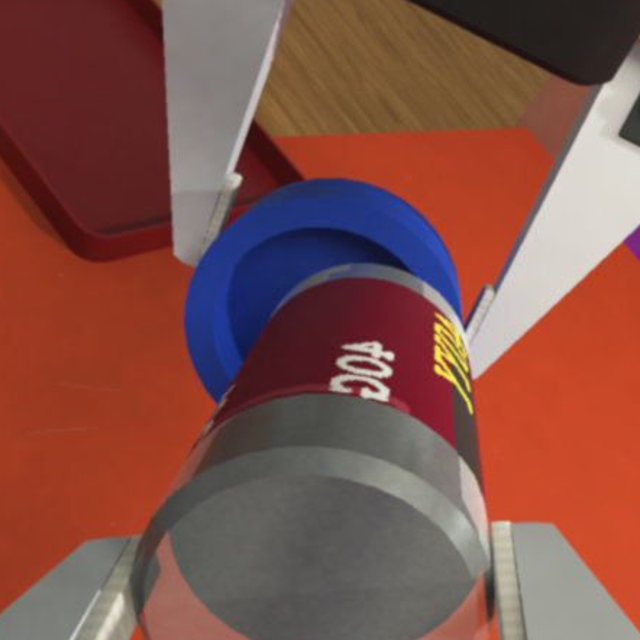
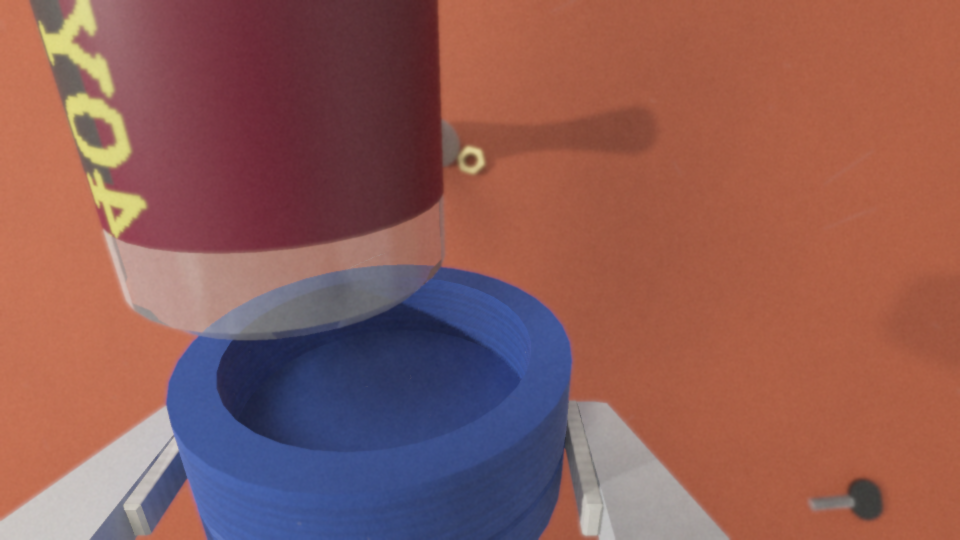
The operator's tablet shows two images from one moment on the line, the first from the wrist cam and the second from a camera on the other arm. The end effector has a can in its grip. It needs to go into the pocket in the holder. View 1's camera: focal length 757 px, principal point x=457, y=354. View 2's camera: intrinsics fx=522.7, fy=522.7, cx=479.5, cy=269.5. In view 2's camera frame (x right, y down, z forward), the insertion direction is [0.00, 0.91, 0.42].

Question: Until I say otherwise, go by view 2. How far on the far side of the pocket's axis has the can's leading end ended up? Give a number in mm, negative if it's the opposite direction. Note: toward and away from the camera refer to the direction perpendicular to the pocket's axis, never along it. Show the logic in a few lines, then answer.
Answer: View 2: leading end at x=299, y=269, pocket at x=381, y=341
View 1: leading end at x=367, y=359, pocket at x=324, y=335
Let g be the gap along the axis, d the offset away from view 2's camera, and s the offset to the right in view 2
s ≈ -10.0 mm
In view 2 it looks 10.9 mm out along the axis: 0.85 g + 0.53 d + 0.04 s = 10.9
In view 1 it looks 1.5 mm out along the axis: 0.38 g + 0.89 d + 0.23 s = 1.5
Solving: g = 14.5 mm, d = -1.9 mm
Final answer: -1.9
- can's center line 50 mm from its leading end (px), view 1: x=336, y=505
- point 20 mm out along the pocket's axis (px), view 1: x=310, y=374
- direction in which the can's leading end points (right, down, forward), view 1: [-0.03, -0.38, 0.92]
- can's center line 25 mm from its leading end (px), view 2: x=268, y=71
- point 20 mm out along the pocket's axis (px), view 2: x=369, y=219
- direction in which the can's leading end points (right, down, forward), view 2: [0.00, 0.91, 0.42]
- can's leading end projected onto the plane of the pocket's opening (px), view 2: x=314, y=359
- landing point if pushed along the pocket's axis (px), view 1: x=372, y=332
